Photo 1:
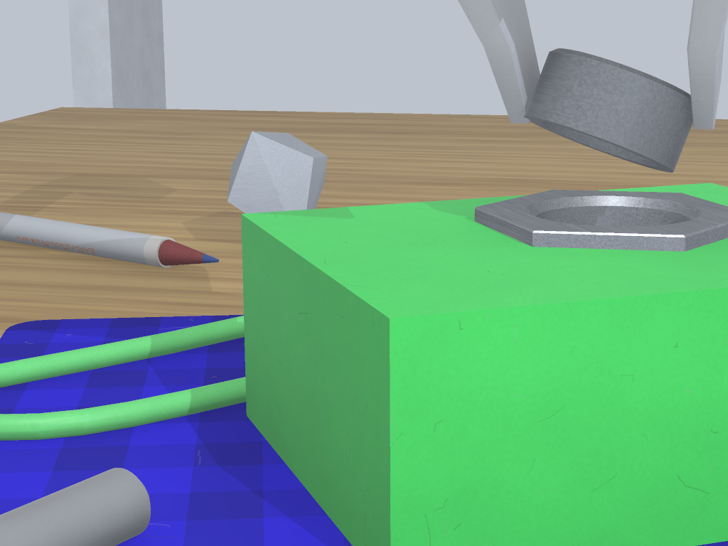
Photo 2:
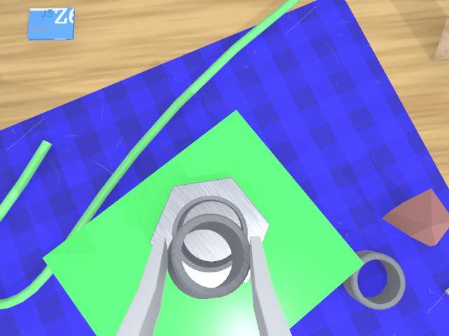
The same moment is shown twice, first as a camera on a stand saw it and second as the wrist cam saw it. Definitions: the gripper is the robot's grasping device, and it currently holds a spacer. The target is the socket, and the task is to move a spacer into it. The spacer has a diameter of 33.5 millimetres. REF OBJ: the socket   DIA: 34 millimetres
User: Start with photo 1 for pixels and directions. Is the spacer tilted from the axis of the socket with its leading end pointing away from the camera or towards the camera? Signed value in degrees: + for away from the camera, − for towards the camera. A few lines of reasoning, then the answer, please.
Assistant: If it were straight, the spacer would be seen about 82° from end-on
It's seen about 94° from end-on
Its tail end leans 94 - 82 = 12° away from the camera, so its leading end points towards the camera
Answer: -12
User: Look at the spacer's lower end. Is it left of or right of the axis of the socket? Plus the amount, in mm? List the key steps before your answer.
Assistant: Leading end at (598, 144), socket at (612, 210)
Gap along the axis ≈ 15.8 mm
Pushed straight in, it lands at (596, 217)
Its miss has a component of 16.3 px left
Scale that way ≈ 4.67 px/mm
Offset = 16.3 / 4.67 = 3.5 mm
Answer: left, 3.5 mm
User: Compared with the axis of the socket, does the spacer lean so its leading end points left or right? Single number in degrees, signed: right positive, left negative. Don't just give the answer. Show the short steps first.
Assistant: Leading end at (598, 144)
10 mm back along its center line: (615, 99)
If it were straight, that would be at (599, 96)
The difference has a component of 16.1 px right
At about 4.82 px/mm, that's 16.1 / 4.82 = 3.3 mm
Its tail end leans asin(3.3 / 10) = 19° that way, so its leading end points left
Answer: -19
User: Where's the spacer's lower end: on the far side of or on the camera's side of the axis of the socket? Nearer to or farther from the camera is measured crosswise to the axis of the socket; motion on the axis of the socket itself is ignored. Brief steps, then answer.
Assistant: Leading end at (598, 144), socket at (612, 210)
Gap along the axis ≈ 15.8 mm
Pushed straight in, it lands at (596, 217)
Its miss has a component of 7.9 px towards the camera
Scale that way ≈ 0.82 px/mm
Offset = 7.9 / 0.82 = 9.6 mm
Answer: camera's side
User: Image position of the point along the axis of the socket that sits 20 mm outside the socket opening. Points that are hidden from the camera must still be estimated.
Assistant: (615, 119)
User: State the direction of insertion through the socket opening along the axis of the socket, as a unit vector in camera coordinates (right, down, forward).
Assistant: [0.01, 0.98, 0.22]
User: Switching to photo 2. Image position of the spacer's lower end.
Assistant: (204, 258)
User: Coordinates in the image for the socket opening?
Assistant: (209, 233)
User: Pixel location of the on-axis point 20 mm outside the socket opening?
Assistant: (207, 236)
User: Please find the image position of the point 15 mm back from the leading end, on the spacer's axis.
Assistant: (213, 253)
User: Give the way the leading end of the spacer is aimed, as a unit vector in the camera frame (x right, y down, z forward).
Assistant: [-0.30, 0.39, 0.87]
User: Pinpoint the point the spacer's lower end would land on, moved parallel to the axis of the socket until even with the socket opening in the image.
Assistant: (206, 254)
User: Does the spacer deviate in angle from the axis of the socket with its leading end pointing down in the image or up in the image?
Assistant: down
